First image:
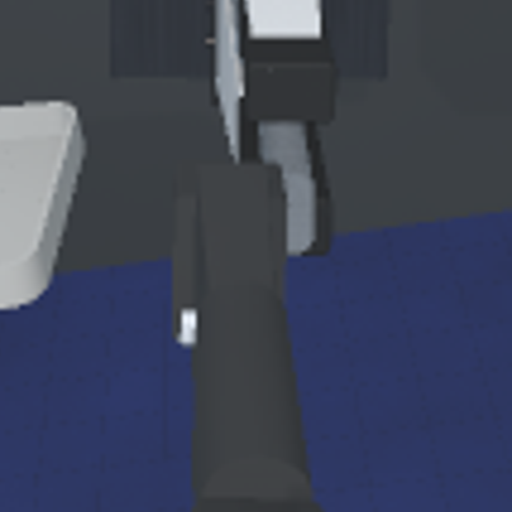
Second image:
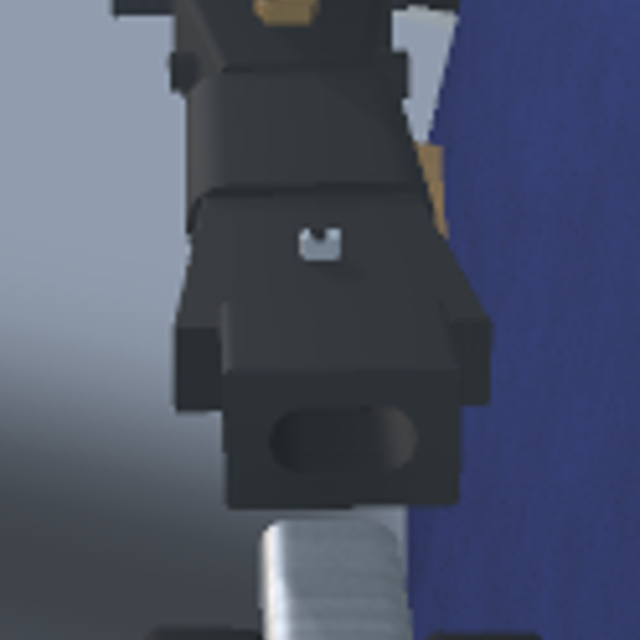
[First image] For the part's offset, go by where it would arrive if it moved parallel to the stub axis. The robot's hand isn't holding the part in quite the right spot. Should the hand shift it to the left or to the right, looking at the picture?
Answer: It should shift it to the right.
